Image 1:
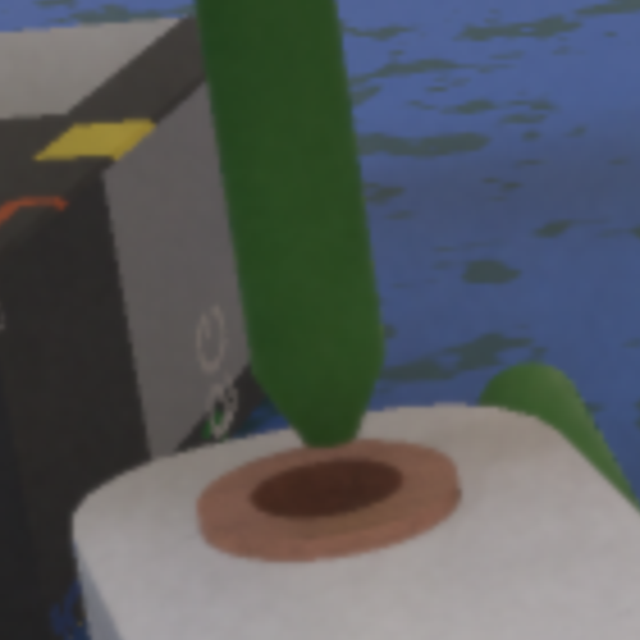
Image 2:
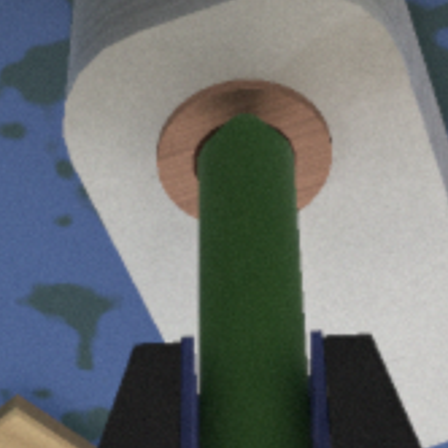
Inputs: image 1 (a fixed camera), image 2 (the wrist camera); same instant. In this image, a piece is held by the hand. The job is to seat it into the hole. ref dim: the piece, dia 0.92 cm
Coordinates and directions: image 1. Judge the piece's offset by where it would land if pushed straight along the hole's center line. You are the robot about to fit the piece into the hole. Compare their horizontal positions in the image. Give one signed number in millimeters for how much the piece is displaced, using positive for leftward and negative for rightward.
-1 mm
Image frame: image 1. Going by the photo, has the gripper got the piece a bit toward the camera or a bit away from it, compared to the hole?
A bit away from the camera, 5 mm.
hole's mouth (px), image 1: (326, 488)
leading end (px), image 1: (330, 438)
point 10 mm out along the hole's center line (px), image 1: (305, 347)
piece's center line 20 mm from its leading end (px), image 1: (288, 156)
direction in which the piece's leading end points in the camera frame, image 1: [0.17, 0.93, 0.32]
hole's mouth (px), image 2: (243, 161)
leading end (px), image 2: (244, 128)
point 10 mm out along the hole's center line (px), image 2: (245, 225)
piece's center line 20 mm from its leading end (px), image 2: (249, 263)
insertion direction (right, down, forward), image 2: [0.08, -0.74, 0.67]
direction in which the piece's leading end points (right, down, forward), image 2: [0.08, -0.74, 0.67]
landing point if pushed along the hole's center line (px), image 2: (244, 119)
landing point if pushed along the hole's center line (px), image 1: (333, 459)
